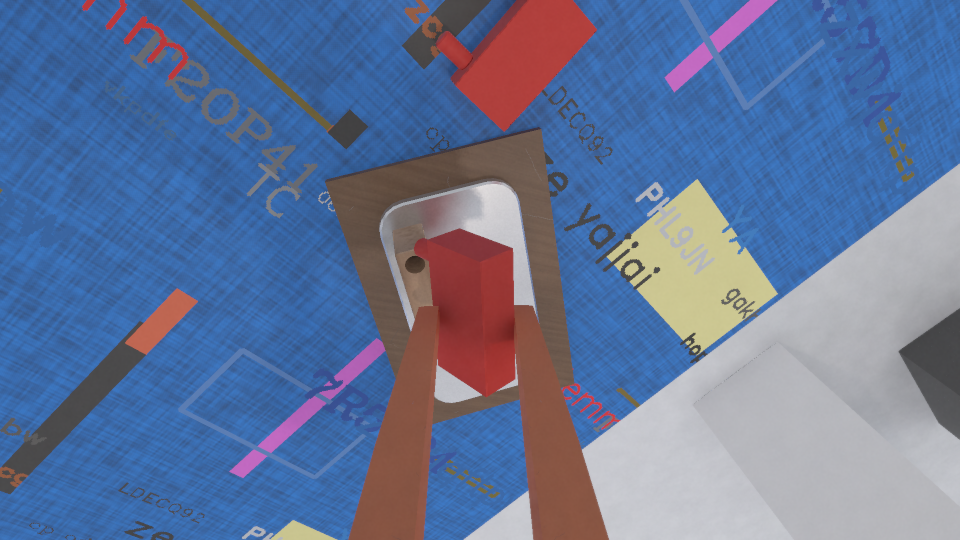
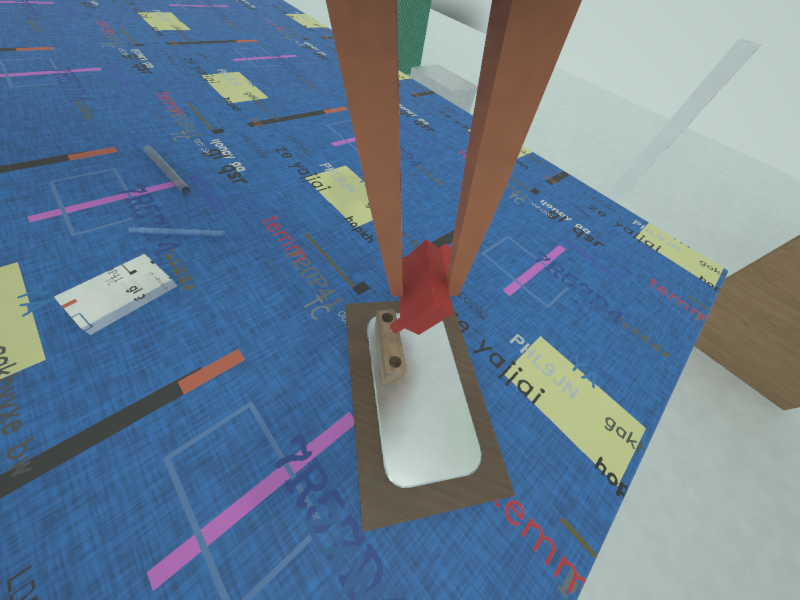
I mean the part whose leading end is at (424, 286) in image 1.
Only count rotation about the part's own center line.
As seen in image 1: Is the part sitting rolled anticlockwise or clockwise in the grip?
Anticlockwise
